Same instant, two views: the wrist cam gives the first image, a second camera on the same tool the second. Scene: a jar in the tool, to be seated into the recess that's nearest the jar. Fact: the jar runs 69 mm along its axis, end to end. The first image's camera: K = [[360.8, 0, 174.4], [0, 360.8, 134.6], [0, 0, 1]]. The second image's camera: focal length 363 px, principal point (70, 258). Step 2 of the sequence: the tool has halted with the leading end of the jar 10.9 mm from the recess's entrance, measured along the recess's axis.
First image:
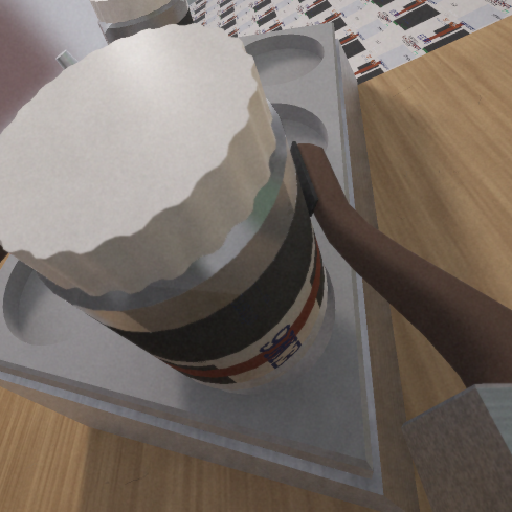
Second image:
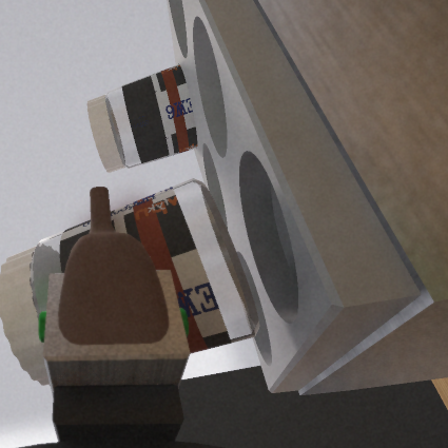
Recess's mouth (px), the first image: (242, 292)
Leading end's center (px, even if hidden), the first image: (230, 282)
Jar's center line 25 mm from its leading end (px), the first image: (200, 240)
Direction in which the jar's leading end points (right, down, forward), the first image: [0.39, 0.66, 0.64]
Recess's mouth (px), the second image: (264, 237)
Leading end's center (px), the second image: (228, 253)
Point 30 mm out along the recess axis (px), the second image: (164, 259)
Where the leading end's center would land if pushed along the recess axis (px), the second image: (266, 245)
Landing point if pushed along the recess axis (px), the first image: (238, 299)
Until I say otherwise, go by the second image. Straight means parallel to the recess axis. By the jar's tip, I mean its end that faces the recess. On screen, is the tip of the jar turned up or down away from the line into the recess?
up
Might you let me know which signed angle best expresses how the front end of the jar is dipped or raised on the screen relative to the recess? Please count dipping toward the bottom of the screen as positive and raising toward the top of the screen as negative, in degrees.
-7°
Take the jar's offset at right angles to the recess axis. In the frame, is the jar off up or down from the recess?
down
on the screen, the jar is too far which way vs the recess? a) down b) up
a
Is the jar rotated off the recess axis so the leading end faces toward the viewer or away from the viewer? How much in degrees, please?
1° toward
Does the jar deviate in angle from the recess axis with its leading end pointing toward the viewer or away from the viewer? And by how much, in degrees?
1° toward
